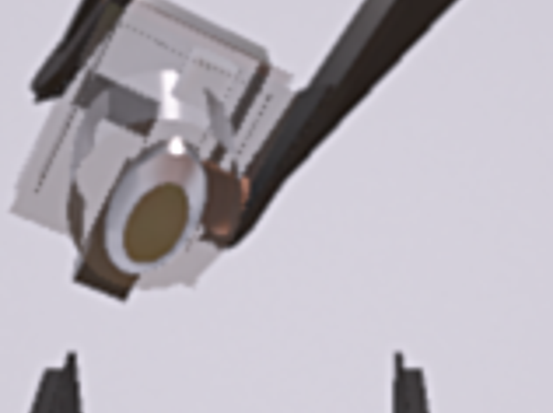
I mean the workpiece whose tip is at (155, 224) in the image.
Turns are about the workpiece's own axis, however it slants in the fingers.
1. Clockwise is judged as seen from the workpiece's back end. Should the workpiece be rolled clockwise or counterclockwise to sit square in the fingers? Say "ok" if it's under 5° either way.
counterclockwise
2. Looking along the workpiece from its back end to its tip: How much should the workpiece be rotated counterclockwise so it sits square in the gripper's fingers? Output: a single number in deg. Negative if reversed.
18
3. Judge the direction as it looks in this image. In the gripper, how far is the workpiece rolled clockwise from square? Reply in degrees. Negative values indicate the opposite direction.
-18
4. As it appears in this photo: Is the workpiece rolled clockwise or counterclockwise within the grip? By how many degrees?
18° counterclockwise
